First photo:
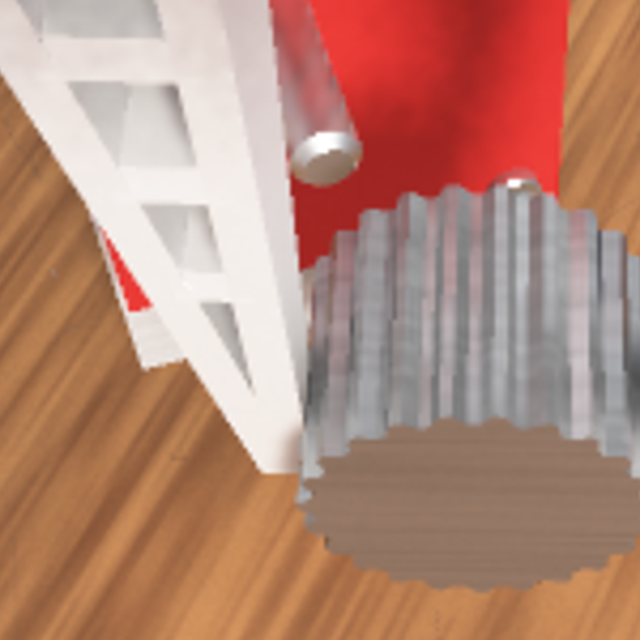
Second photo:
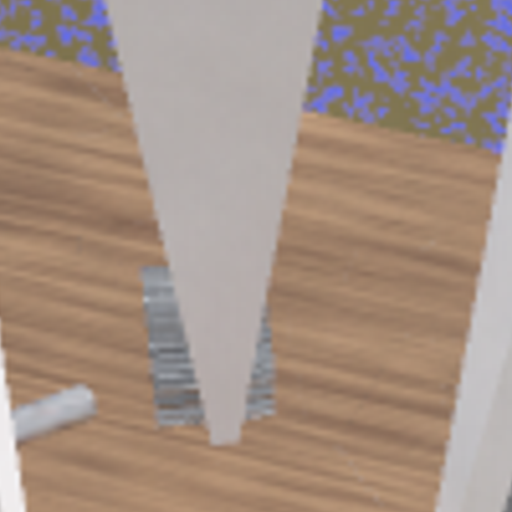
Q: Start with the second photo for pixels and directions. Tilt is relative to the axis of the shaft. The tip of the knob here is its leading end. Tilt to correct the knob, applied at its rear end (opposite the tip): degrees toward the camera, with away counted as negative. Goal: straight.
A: -12°
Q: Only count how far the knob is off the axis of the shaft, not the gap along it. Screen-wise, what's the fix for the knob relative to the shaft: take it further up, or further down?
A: Take it further down on the screen.
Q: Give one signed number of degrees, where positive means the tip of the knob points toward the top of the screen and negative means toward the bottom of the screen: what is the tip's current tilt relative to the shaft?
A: 14
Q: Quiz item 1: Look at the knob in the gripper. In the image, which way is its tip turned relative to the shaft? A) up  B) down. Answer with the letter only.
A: A
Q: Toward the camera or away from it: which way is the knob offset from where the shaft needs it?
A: Away
